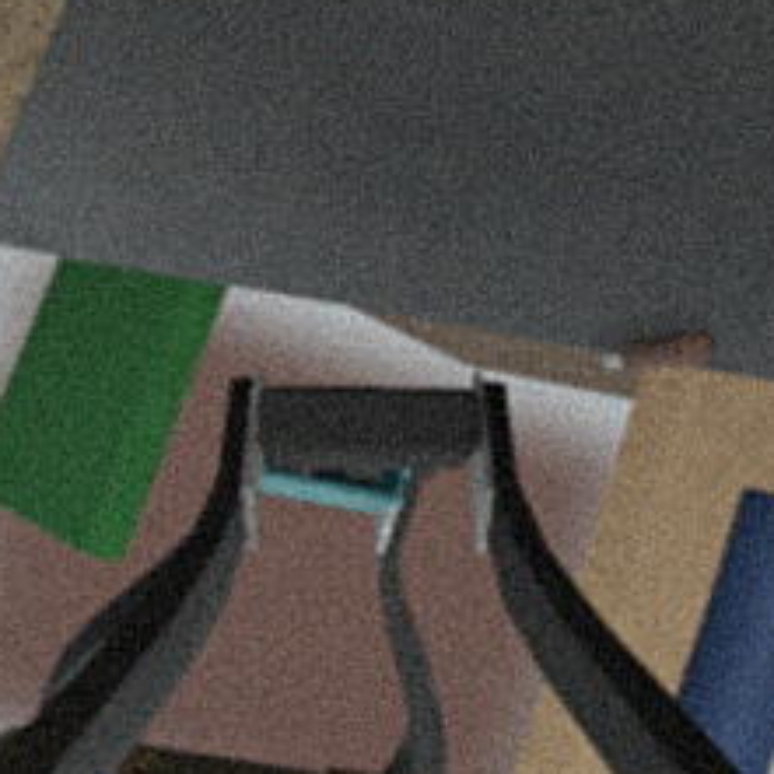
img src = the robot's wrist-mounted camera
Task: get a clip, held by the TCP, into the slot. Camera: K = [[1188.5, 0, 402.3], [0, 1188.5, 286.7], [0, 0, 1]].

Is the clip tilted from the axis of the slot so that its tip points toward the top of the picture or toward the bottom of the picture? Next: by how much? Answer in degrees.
1.0° down

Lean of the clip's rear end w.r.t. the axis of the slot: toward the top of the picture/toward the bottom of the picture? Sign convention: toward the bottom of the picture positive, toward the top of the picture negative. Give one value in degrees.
-1.0

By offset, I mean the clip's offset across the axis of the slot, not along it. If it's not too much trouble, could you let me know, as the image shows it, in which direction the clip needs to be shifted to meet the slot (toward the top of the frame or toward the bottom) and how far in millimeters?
Toward the top of the frame, 2 mm

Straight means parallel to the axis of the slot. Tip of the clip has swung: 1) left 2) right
2

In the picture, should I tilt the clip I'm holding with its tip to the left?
Yes

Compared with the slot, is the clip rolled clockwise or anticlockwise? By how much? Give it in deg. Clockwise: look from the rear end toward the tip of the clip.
9.5° anticlockwise
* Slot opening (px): (334, 464)
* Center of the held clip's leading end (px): (364, 462)
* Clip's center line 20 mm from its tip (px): (365, 446)
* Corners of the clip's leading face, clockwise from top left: (299, 445), (429, 446), (428, 479), (298, 477)
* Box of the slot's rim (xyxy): [264, 433, 403, 496]
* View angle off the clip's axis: 6.1°
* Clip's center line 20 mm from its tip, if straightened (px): (389, 449)
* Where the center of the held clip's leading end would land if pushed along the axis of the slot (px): (339, 474)
